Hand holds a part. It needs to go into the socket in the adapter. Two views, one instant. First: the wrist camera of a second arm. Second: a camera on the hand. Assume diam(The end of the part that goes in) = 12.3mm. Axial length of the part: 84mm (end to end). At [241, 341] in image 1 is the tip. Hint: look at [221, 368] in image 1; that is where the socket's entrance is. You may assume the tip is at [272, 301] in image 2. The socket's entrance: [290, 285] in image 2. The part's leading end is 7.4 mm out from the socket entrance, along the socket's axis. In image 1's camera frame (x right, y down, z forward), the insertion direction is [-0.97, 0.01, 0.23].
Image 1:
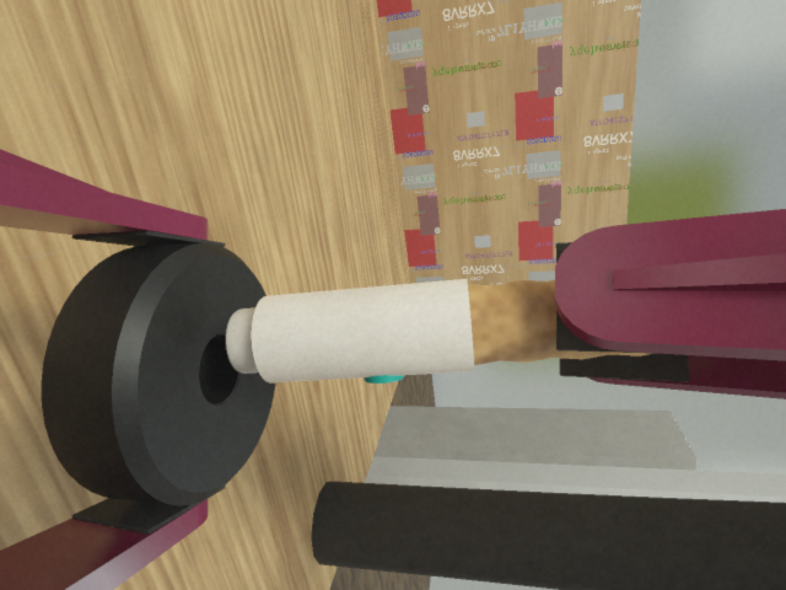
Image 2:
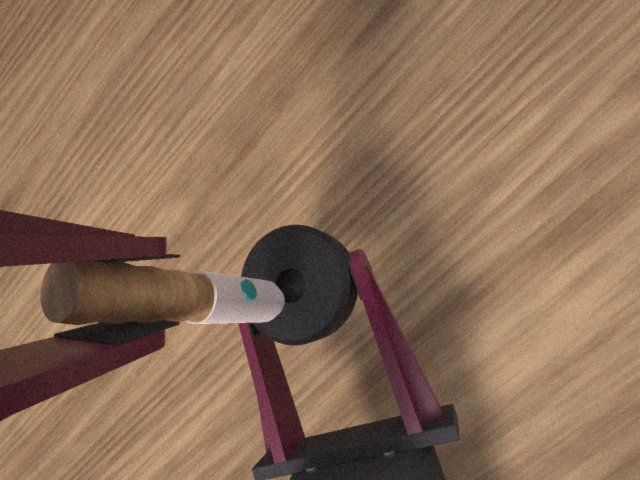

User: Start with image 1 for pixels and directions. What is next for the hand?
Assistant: Swing the part's back end 4.9 deg toward the bottom of the picture and 4.1 deg toward the viewer, pivoting on its tip. Move the part 5.5 mm toward the bottom of the picture and 5.7 mm away from the viewer. Then push it straight in.
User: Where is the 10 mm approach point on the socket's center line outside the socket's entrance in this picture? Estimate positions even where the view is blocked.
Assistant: [266, 370]
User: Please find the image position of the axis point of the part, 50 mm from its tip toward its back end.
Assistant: [509, 321]
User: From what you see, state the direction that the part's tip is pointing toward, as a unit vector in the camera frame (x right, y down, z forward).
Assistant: [-0.99, 0.08, 0.15]
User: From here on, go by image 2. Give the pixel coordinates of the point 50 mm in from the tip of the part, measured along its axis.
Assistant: [179, 296]
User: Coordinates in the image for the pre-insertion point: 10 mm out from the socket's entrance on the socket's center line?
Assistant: [279, 285]
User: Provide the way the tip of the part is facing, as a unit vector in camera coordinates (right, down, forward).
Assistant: [0.43, 0.18, 0.88]
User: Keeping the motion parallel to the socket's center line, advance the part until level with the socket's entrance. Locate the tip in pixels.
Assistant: [280, 301]
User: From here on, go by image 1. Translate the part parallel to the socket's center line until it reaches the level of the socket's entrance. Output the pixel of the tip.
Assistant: [207, 340]
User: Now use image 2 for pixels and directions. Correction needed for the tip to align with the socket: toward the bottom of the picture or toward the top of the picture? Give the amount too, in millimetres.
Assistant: Up, 6.5 mm
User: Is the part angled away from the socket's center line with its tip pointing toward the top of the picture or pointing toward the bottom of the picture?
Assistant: Down
